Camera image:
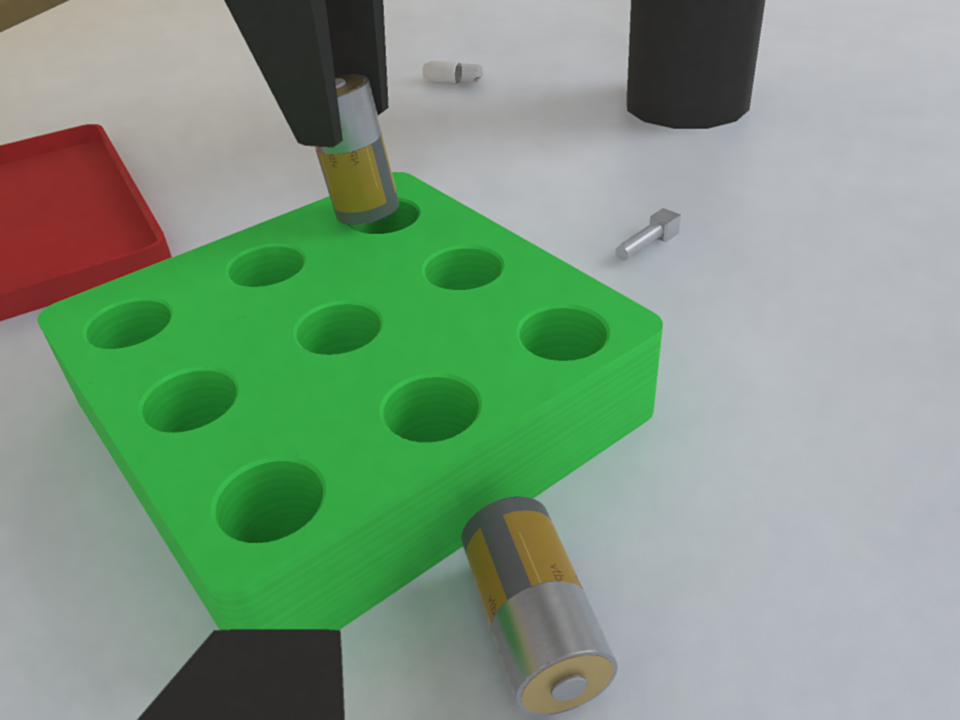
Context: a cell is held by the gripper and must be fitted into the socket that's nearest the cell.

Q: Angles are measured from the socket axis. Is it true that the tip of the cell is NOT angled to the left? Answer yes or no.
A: yes
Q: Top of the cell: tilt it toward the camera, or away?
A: Toward
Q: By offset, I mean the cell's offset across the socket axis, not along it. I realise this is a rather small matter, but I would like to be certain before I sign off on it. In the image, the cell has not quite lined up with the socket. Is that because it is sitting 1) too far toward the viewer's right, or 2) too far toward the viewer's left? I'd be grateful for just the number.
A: 2
